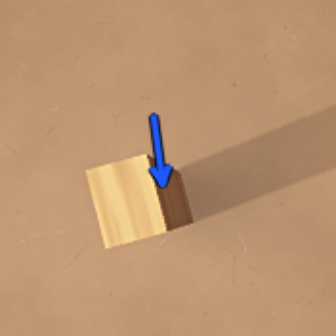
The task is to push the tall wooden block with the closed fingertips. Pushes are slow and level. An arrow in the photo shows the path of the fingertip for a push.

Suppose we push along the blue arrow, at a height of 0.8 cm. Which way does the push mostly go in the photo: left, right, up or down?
down

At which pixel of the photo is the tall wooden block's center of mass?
[151, 202]

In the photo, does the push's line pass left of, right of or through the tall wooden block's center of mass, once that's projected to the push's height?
Through it

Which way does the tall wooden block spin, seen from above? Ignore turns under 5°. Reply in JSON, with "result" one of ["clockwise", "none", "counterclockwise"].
{"result": "none"}
